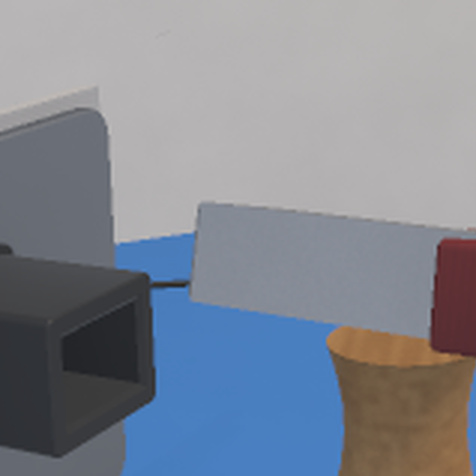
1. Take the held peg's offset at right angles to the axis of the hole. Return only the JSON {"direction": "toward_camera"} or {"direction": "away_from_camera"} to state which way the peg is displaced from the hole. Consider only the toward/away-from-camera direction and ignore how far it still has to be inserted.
{"direction": "toward_camera"}

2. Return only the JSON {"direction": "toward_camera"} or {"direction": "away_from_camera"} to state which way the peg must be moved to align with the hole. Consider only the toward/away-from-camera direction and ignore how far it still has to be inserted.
{"direction": "away_from_camera"}

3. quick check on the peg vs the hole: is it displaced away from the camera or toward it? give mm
toward the camera, 7.5 mm

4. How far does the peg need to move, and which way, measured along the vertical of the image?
20.8 mm toward the bottom

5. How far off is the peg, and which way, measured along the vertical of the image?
20.8 mm toward the top

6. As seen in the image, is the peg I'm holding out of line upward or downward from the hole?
upward

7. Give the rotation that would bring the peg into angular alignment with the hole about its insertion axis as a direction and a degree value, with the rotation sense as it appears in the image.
anticlockwise 15.3 deg
